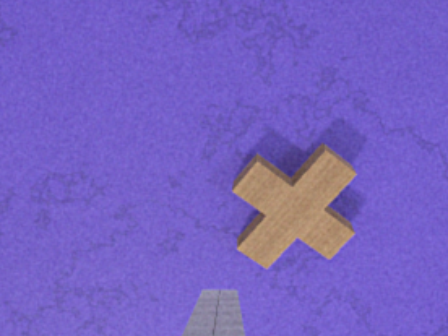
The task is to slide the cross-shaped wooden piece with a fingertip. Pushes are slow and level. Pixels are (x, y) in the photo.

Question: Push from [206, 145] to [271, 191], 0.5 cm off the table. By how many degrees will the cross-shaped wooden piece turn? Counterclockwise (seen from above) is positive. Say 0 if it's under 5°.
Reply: 0
